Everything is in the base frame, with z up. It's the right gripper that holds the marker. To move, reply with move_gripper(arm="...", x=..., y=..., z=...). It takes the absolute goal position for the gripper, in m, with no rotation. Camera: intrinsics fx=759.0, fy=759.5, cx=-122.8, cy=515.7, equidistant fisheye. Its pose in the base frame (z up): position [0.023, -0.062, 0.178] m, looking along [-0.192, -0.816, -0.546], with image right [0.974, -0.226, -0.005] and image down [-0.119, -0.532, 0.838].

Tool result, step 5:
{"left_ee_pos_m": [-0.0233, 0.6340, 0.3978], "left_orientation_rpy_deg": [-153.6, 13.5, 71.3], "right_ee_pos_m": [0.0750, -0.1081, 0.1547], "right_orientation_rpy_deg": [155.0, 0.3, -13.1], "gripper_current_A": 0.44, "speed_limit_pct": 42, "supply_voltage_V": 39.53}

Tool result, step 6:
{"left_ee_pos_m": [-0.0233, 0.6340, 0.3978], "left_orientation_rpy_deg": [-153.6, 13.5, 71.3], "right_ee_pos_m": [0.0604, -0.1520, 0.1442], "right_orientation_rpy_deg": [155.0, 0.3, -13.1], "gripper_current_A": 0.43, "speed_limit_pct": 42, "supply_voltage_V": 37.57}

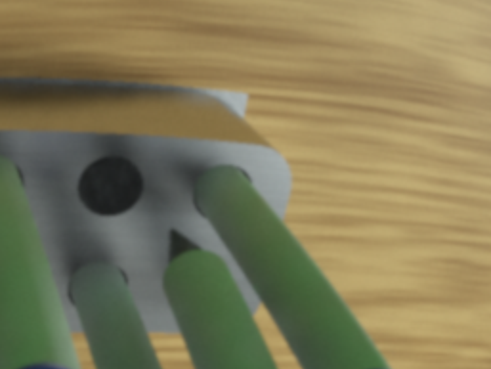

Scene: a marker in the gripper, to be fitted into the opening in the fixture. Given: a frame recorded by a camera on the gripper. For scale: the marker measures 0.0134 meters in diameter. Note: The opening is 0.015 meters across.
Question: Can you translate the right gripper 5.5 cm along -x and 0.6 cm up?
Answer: move_gripper(arm="right", x=0.0054, y=-0.1520, z=0.1502)
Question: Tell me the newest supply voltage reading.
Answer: 37.57 V
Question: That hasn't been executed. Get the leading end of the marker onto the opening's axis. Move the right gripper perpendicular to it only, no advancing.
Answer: move_gripper(arm="right", x=0.0511, y=-0.1482, z=0.1439)
